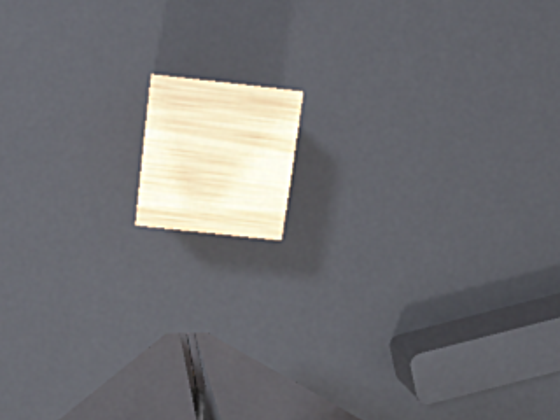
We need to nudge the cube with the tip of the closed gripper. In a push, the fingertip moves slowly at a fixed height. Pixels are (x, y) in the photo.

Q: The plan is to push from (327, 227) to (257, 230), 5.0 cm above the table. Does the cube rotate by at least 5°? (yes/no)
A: yes

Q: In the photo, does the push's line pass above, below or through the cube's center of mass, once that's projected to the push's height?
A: Below it

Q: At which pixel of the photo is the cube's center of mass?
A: (209, 154)

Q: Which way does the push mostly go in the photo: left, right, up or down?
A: left
